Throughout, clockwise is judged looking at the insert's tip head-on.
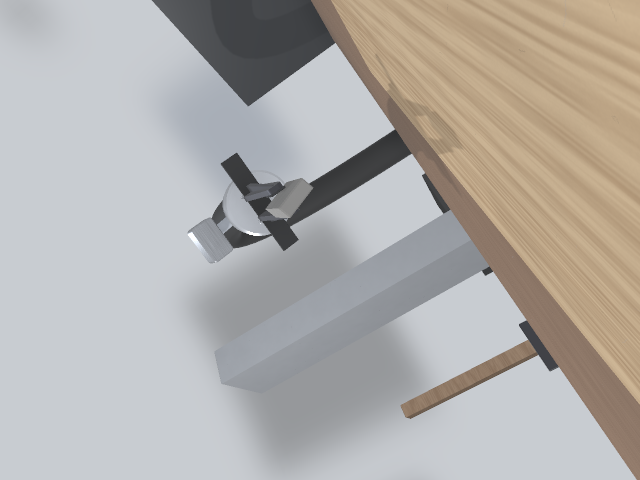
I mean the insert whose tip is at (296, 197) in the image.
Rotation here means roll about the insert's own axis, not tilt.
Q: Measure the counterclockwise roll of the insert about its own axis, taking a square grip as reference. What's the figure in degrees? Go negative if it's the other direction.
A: 15.7

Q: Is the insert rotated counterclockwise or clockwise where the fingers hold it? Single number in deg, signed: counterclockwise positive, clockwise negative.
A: 15.7
